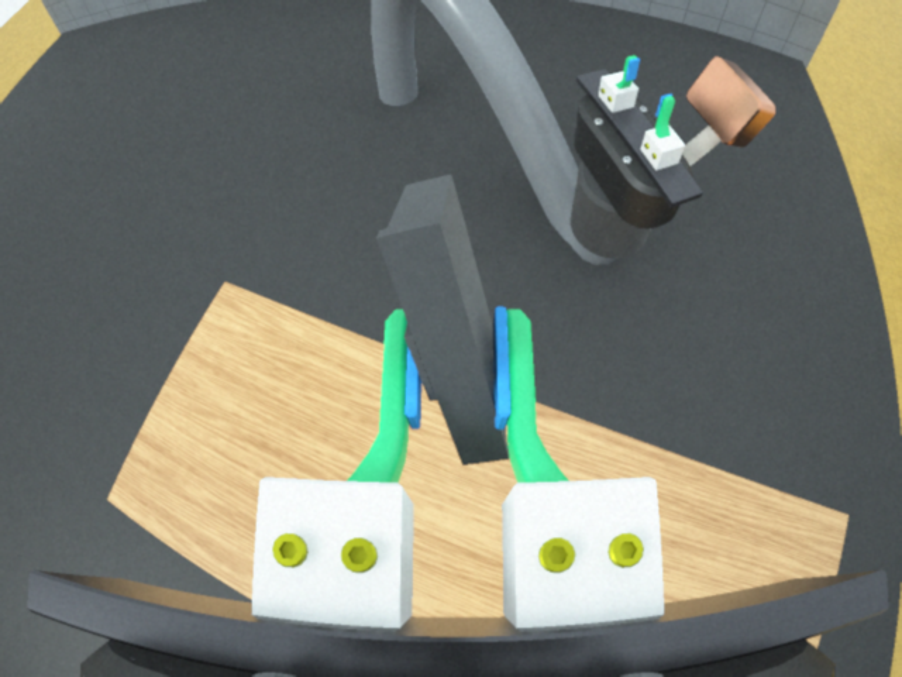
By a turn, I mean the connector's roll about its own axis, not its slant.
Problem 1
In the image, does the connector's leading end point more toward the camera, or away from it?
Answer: away

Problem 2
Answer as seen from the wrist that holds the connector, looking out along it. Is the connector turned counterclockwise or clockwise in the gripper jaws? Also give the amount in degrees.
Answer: counterclockwise, 15°
